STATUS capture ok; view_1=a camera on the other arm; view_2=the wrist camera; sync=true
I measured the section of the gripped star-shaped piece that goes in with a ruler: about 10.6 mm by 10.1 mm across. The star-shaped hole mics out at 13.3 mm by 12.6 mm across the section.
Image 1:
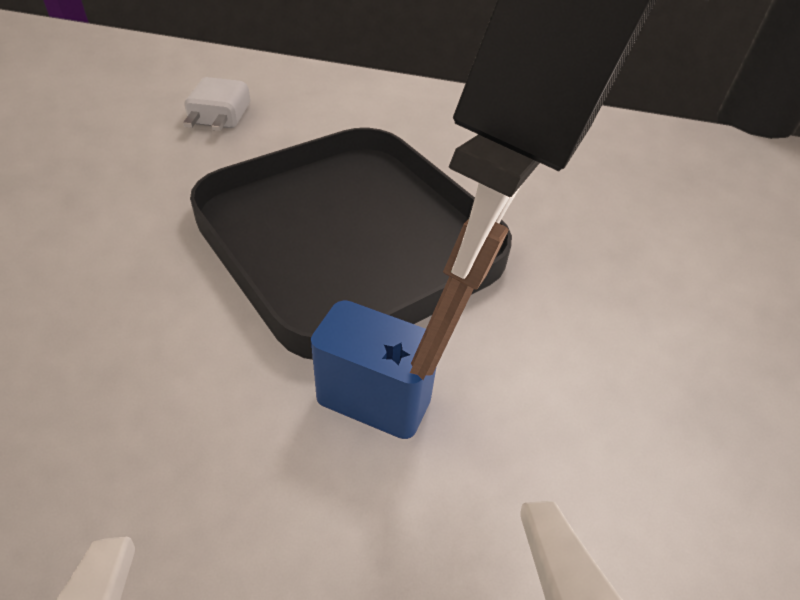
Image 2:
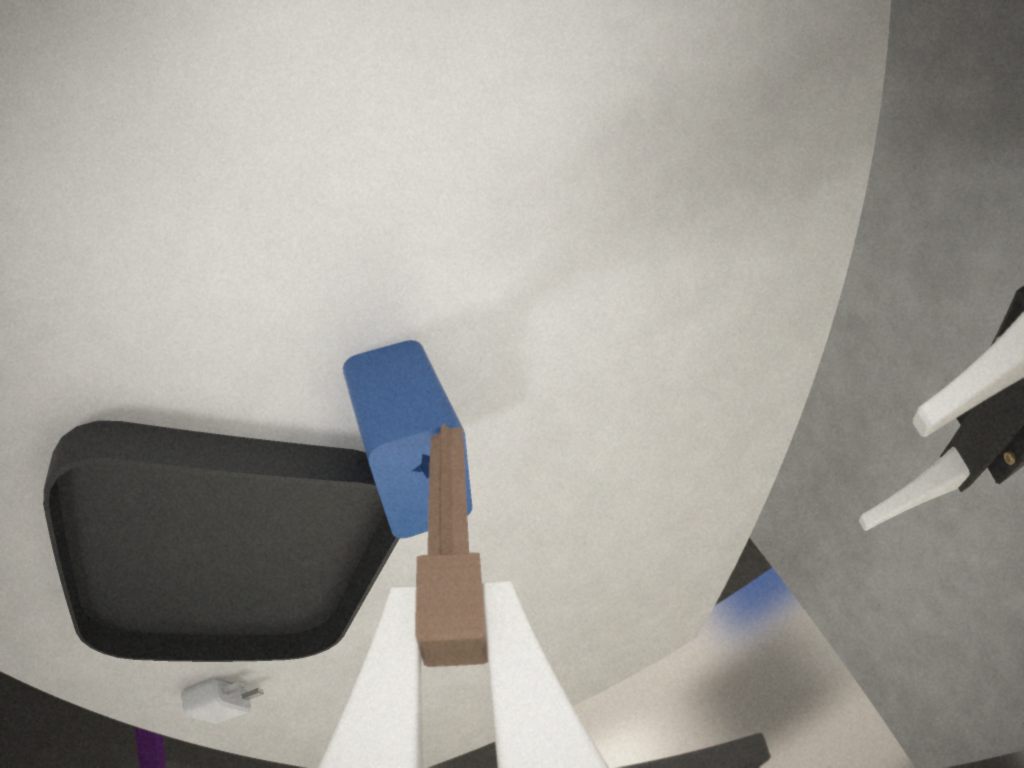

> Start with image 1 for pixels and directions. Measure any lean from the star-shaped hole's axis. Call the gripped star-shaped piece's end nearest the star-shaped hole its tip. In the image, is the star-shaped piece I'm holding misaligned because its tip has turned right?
No
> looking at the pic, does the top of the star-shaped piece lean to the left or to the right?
right
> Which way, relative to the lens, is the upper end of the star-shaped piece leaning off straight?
Away from the lens
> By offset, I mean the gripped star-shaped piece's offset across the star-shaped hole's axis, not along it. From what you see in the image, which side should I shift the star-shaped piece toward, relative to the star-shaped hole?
The left
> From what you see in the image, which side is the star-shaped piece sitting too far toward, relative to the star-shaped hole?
The right
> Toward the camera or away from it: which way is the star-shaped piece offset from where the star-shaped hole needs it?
Toward
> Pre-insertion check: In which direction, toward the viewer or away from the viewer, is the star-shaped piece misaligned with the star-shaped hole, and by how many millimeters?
Toward the viewer, 10.5 mm
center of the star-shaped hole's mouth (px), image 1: (395, 353)
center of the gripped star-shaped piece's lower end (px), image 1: (420, 371)
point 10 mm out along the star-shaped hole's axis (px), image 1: (396, 338)
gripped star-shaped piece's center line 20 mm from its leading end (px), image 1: (436, 335)
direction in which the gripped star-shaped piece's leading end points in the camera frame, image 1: [-0.32, 0.79, 0.53]
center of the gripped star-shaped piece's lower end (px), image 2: (448, 436)
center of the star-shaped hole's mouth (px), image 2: (431, 465)
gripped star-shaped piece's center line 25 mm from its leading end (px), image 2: (449, 494)
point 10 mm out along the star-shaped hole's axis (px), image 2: (440, 487)
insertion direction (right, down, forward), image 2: [-0.40, -0.63, 0.67]
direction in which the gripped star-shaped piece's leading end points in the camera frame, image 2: [-0.10, -0.56, 0.82]
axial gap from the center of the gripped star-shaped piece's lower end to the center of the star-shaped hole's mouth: 3.0 mm
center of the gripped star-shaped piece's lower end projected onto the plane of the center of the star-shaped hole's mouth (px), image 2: (445, 429)
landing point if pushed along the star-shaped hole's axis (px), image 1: (419, 375)
